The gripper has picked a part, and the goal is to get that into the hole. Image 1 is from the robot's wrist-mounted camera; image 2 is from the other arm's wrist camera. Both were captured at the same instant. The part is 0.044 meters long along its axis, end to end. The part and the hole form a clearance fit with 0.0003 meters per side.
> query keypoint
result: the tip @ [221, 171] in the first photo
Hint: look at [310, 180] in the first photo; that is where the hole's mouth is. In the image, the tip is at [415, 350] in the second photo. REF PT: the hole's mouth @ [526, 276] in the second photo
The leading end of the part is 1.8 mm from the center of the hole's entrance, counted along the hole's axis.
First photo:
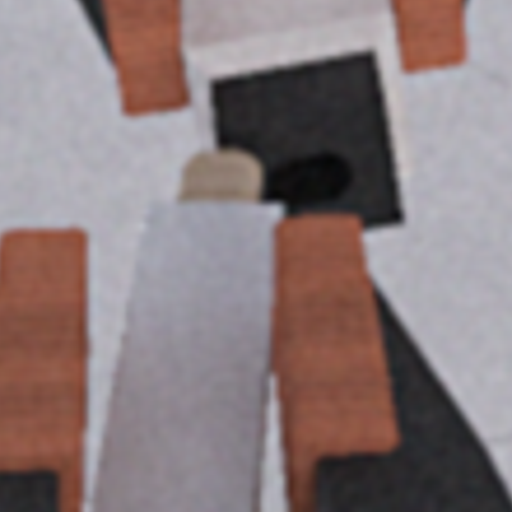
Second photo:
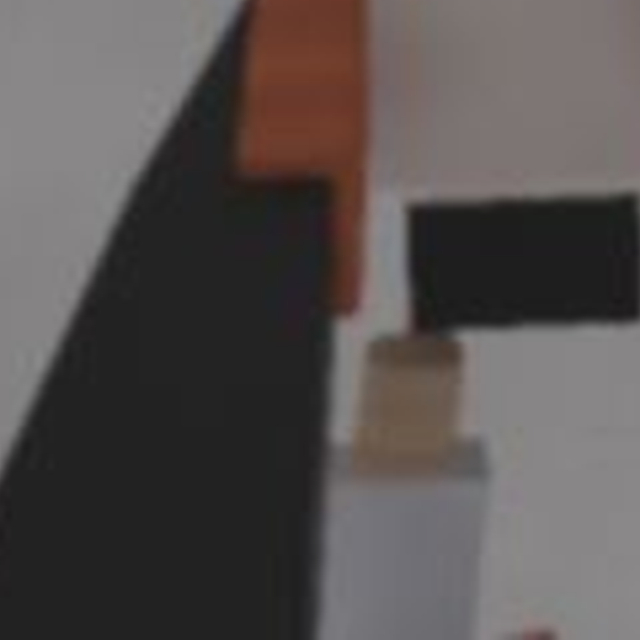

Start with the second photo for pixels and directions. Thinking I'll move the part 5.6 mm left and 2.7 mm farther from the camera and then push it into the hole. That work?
No. That move goes the wrong way. Tilt the part's back end 7° right, pivoting on its tip. Twist it 9° counterclockwise, as seen from its back end. Move the part 5.6 mm right and 2.7 mm farther from the camera. Then push it straight in.
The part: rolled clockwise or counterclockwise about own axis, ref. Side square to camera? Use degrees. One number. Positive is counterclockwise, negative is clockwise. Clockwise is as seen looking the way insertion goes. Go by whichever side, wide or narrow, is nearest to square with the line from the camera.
-11
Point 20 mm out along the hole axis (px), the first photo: [337, 372]
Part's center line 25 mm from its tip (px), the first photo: [185, 438]
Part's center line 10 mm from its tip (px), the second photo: [395, 539]
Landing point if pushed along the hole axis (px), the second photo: [414, 315]
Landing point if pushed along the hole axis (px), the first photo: [220, 156]
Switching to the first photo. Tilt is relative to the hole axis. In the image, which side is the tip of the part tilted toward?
Right
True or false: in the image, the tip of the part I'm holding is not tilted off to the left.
True
